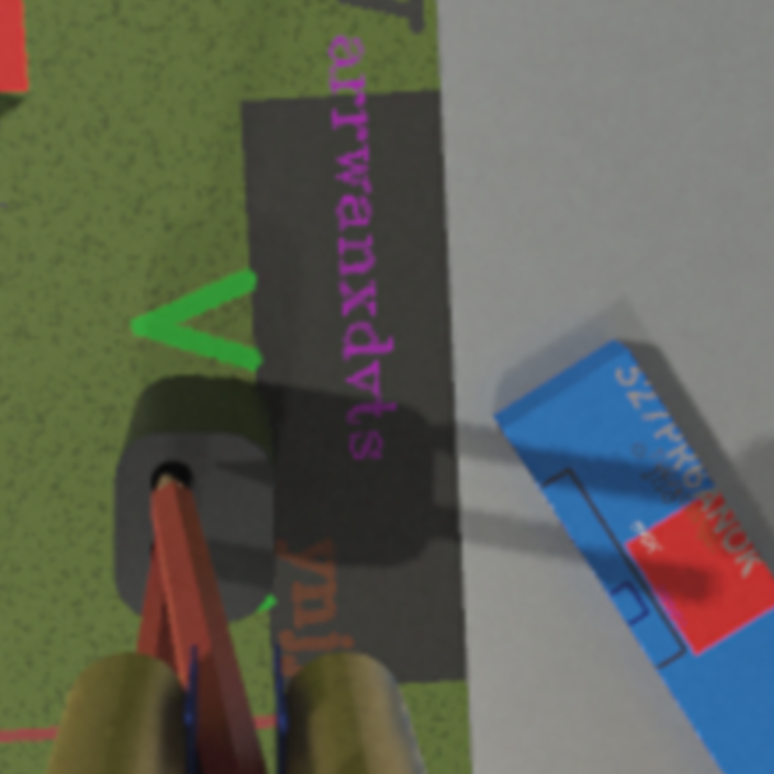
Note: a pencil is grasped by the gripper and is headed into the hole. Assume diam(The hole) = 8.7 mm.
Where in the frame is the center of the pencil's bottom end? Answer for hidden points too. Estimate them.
(165, 474)
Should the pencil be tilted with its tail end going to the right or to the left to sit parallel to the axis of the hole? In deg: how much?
Left, 7°
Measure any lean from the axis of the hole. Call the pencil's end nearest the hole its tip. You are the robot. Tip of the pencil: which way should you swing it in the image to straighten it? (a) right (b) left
a
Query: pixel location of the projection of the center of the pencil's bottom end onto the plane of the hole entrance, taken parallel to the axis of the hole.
(168, 457)
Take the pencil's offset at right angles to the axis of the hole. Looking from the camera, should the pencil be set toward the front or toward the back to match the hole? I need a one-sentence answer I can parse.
It should be set toward the back.
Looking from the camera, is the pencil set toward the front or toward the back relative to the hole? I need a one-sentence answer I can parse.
It is set toward the front.
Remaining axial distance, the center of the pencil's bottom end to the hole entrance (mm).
10.4 mm
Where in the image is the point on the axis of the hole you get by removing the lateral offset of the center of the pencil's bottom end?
(169, 500)
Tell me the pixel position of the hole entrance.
(172, 481)
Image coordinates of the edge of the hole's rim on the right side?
(194, 485)
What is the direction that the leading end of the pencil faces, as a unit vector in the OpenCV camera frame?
[-0.13, -0.06, 0.99]
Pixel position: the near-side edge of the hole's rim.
(176, 460)
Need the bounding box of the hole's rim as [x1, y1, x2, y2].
[150, 459, 194, 503]
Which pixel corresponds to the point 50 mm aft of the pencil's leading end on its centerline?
(191, 589)
